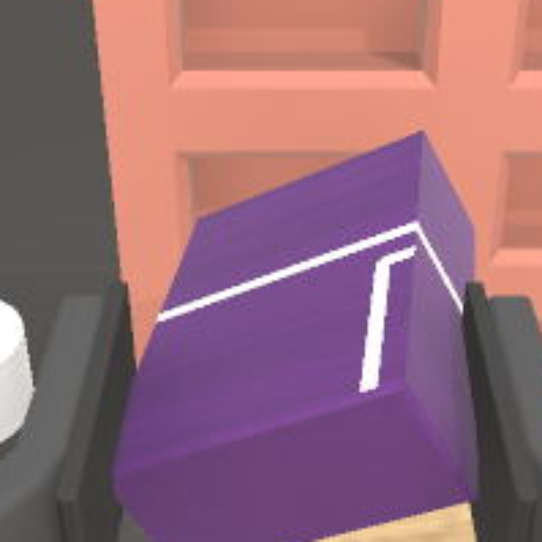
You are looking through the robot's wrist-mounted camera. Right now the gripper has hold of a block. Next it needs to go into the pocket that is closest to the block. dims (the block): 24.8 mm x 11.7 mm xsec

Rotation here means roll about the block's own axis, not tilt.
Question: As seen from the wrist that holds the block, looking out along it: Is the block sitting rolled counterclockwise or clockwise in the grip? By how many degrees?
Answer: 28° counterclockwise
